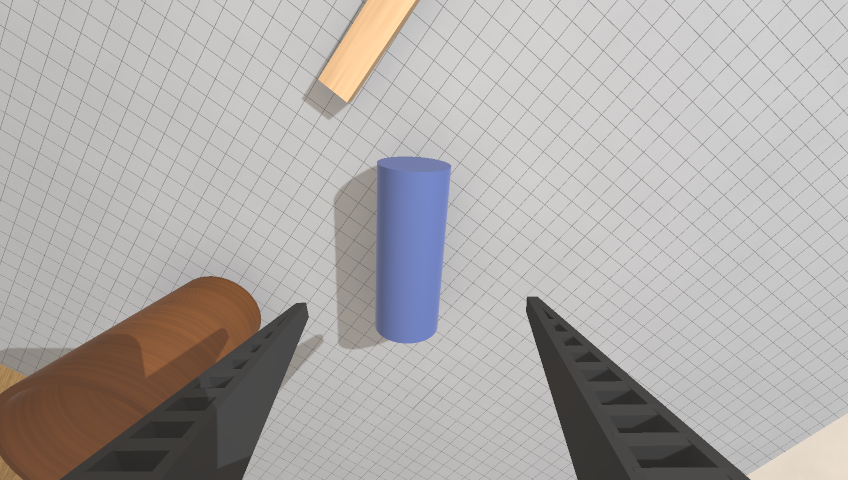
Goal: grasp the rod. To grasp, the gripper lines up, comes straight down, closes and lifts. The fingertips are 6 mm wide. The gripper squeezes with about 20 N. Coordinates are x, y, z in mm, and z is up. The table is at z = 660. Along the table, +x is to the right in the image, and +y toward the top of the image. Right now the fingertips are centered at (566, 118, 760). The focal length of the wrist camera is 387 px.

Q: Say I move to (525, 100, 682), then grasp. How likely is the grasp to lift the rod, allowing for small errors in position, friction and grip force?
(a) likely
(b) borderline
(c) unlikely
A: c

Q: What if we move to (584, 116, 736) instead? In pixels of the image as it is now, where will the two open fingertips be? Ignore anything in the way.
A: (368, 282) and (557, 277)

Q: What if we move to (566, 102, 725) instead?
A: (335, 295) and (505, 291)

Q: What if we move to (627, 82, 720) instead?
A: (467, 330) and (630, 326)

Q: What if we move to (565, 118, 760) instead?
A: (302, 309) and (521, 303)

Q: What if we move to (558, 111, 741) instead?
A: (305, 297) and (494, 291)

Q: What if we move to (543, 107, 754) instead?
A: (253, 325) and (455, 320)

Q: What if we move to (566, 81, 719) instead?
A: (342, 327) and (500, 323)

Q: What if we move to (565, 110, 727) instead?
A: (328, 283) and (504, 278)
